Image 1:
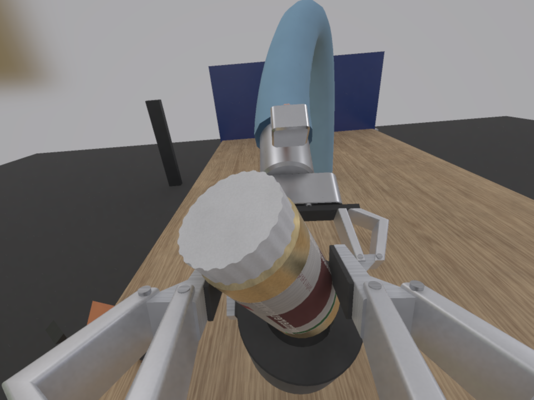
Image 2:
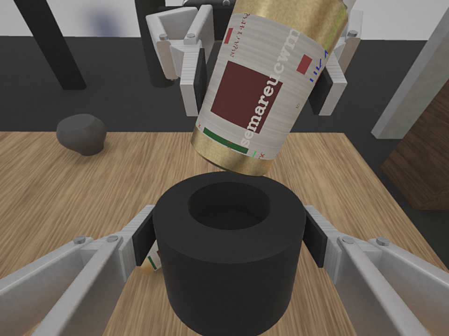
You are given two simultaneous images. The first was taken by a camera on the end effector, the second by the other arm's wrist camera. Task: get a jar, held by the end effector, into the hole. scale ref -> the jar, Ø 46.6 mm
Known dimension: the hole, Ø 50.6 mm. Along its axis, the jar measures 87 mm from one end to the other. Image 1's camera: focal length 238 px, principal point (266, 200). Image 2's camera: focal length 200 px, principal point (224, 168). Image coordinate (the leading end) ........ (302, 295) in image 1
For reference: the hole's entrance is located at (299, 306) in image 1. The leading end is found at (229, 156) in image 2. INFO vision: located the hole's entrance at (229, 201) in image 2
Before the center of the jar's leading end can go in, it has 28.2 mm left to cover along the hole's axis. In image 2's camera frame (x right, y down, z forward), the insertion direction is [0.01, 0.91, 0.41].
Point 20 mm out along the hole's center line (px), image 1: (300, 295)
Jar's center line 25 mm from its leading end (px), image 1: (287, 279)
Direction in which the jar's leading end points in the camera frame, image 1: [0.42, 0.62, 0.67]
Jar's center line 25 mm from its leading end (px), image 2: (247, 114)
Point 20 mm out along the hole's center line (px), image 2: (229, 171)
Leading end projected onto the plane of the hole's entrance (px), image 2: (229, 198)
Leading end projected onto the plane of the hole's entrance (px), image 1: (299, 311)
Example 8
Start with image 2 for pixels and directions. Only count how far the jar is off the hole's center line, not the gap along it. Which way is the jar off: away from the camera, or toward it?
away
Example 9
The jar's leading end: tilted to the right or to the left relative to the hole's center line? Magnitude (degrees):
22 deg left
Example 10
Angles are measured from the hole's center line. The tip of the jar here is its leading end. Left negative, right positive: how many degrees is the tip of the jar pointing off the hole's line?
-22°
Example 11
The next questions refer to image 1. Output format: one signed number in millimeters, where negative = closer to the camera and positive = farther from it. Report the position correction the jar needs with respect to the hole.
3
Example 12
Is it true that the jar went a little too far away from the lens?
No
